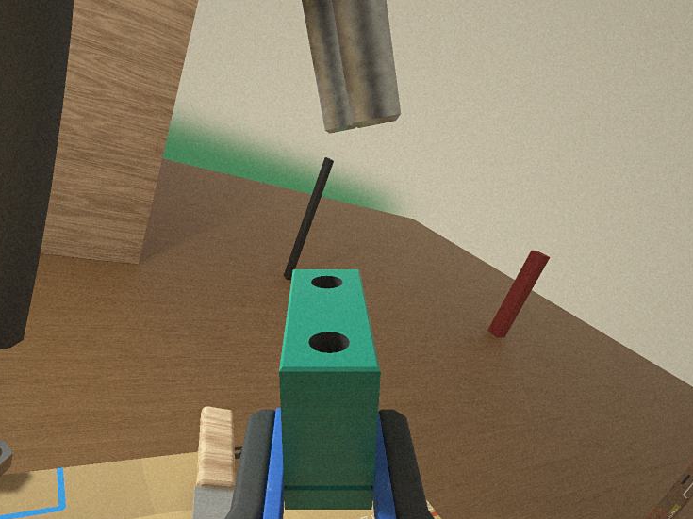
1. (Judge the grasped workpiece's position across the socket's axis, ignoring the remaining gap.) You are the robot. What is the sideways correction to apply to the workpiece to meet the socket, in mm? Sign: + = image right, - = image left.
-3.1 mm
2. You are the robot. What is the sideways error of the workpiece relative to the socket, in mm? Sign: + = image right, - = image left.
+3.1 mm
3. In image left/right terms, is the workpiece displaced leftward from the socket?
No
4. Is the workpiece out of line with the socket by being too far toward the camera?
Yes
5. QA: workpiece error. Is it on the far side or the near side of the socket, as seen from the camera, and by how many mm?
Near side, 8.5 mm
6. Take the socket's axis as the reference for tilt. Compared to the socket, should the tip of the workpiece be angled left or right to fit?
Left.
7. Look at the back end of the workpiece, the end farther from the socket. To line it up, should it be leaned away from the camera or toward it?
Toward it
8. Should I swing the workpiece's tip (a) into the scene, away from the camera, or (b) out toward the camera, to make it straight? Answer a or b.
a
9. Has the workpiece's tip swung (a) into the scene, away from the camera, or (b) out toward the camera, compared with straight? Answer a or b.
b
